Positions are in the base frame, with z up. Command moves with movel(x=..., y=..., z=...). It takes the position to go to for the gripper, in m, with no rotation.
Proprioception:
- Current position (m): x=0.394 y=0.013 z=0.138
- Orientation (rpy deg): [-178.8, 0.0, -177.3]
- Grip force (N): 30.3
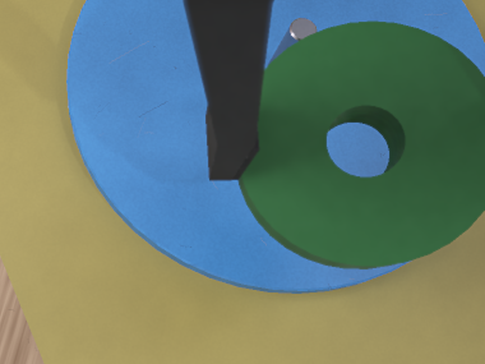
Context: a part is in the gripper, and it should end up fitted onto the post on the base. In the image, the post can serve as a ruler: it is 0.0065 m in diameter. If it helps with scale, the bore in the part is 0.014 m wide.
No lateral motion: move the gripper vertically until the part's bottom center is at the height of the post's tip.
movel(x=0.394, y=0.013, z=0.129)
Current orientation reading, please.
[-178.8, 0.0, -177.3]
